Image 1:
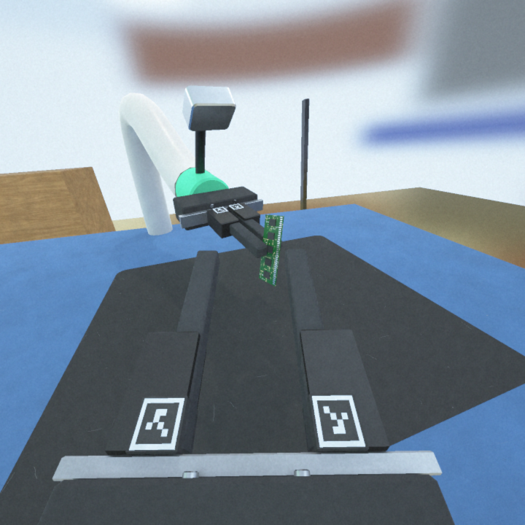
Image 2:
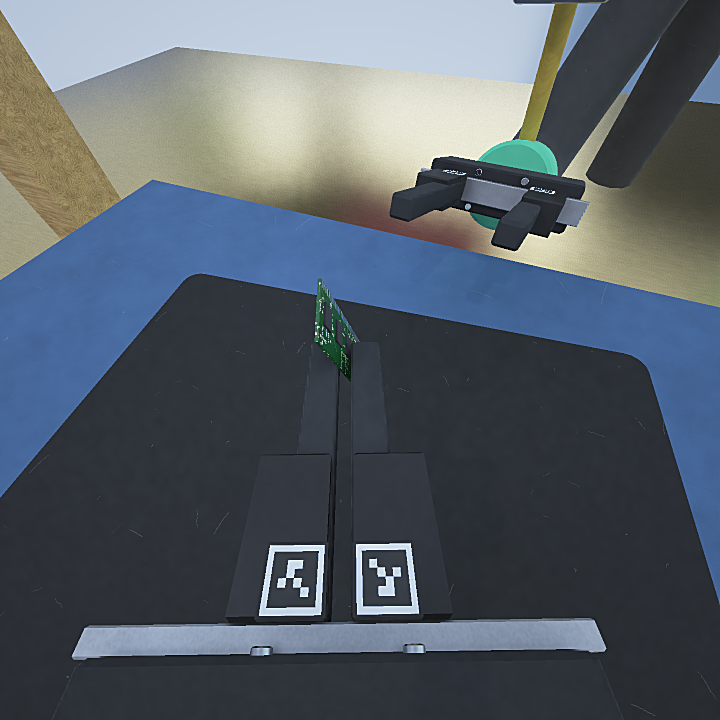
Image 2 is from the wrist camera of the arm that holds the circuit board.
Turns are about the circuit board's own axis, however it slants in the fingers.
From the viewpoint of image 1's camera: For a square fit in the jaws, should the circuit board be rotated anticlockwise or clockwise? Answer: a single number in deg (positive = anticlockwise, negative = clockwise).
17

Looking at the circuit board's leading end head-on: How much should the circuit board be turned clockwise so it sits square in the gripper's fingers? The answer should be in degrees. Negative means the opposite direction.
-17

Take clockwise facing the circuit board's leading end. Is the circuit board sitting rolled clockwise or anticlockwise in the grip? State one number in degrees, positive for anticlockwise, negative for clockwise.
-17

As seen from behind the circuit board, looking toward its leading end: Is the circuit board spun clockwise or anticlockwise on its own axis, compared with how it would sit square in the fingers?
Anticlockwise
